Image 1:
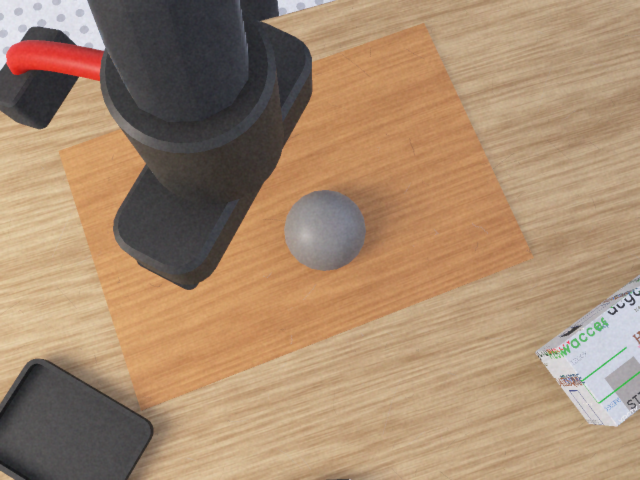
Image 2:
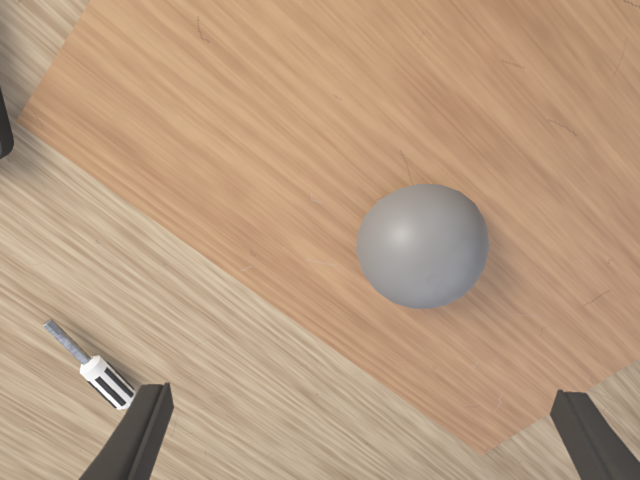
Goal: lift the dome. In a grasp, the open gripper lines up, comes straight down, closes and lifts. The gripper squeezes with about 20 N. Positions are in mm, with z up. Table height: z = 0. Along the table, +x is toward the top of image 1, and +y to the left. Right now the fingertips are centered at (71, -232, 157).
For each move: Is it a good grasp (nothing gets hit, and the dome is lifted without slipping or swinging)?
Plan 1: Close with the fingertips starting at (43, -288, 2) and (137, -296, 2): Yes.
